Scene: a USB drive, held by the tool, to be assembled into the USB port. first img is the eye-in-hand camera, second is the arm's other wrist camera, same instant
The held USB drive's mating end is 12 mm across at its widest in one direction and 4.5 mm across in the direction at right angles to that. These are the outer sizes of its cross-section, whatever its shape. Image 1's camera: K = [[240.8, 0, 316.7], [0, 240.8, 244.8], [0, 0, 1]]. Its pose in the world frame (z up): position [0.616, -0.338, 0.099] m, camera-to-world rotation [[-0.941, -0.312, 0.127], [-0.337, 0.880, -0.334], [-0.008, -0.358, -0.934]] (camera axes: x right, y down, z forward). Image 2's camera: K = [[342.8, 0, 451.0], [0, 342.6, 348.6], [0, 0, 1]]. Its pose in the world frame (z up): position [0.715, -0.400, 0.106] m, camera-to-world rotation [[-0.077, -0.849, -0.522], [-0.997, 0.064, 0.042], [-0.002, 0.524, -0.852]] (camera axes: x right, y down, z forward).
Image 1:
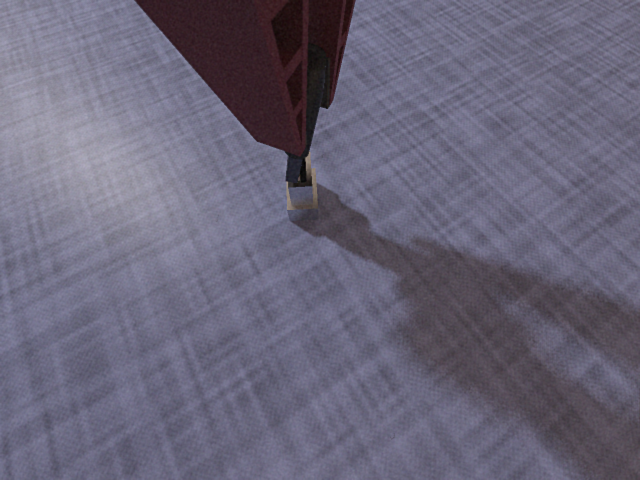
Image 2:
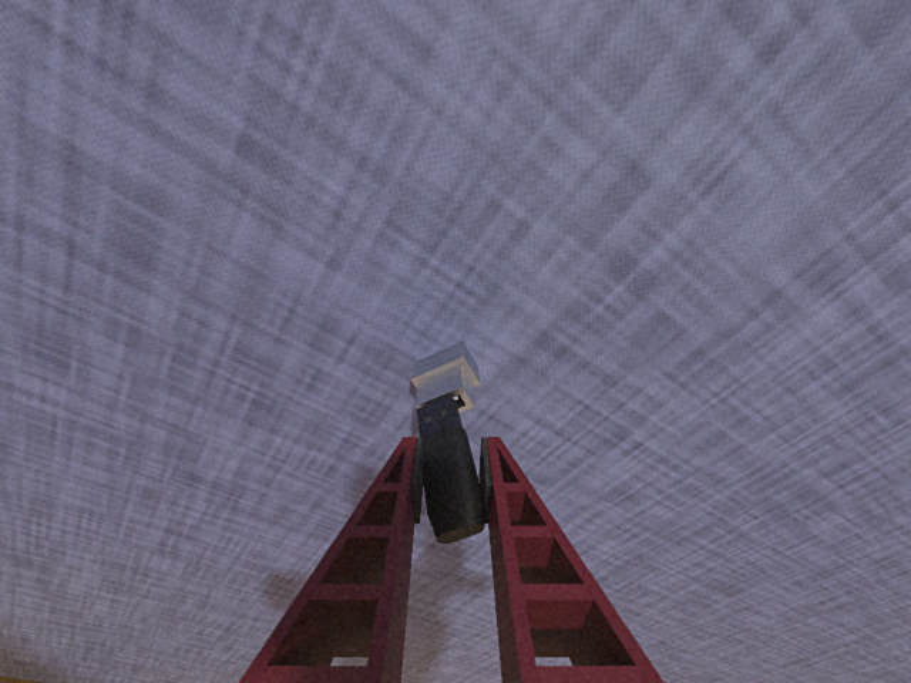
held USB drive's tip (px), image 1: [292, 170]
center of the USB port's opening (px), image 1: [299, 168]
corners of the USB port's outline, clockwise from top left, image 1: [292, 155], [305, 155], [306, 182], [293, 182]
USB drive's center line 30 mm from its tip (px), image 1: [306, 90]
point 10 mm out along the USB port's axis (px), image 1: [297, 149]
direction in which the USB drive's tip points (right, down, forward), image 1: [-0.21, 0.44, 0.87]
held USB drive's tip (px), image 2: [436, 405]
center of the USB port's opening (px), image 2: [444, 406]
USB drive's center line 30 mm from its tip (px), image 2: [454, 499]
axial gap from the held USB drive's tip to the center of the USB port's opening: 1.2 mm
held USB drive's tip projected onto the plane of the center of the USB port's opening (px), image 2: [436, 402]
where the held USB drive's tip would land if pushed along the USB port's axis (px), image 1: [292, 172]
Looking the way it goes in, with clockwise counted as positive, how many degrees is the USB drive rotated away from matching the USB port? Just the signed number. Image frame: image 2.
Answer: +5
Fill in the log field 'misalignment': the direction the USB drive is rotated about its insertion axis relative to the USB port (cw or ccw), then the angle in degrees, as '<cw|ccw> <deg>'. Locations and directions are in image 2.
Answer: cw 5
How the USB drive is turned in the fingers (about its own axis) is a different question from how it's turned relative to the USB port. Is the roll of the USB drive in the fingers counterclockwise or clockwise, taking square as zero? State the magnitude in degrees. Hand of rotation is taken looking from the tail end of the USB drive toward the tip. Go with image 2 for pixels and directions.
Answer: counterclockwise, 22 degrees
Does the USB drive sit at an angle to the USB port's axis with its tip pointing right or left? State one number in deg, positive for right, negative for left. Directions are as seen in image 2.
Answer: -11
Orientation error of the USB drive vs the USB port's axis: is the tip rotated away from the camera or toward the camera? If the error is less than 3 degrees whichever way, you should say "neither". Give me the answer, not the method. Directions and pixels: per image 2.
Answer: toward
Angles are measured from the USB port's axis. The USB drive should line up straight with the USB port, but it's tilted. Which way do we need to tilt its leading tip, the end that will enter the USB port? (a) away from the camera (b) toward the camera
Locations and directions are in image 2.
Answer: a
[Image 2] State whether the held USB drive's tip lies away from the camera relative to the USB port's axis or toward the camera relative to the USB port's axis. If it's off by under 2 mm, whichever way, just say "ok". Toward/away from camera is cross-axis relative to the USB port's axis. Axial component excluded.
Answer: ok
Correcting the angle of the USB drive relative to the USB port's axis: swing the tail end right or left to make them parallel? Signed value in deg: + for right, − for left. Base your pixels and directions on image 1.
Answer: -13
